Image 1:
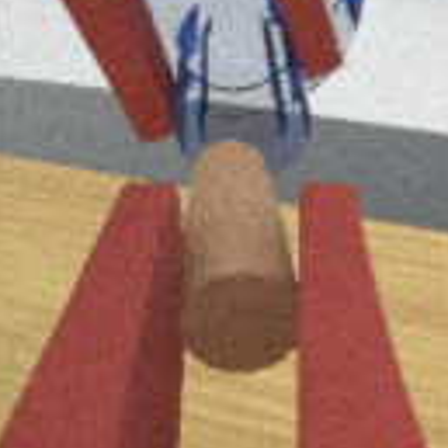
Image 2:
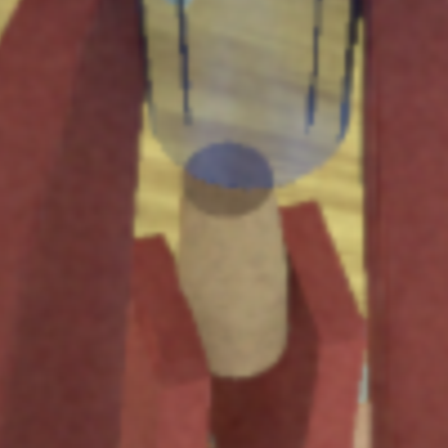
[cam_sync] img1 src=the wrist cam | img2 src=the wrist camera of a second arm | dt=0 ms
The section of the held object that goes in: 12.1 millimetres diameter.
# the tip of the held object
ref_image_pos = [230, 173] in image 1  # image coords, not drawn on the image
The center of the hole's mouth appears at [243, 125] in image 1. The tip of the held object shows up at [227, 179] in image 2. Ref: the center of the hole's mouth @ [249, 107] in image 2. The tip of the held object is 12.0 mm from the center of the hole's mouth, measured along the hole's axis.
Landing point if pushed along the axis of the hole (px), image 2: [224, 106]
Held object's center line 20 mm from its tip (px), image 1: [236, 259]
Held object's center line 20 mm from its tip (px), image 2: [232, 280]
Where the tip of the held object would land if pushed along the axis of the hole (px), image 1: [227, 131]
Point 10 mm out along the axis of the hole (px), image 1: [246, 159]
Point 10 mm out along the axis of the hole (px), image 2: [250, 169]

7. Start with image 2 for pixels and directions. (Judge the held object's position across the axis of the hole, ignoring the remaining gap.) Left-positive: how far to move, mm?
-2.3 mm

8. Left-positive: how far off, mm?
2.3 mm

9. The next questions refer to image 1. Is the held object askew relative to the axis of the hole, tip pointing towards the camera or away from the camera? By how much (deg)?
0 degrees
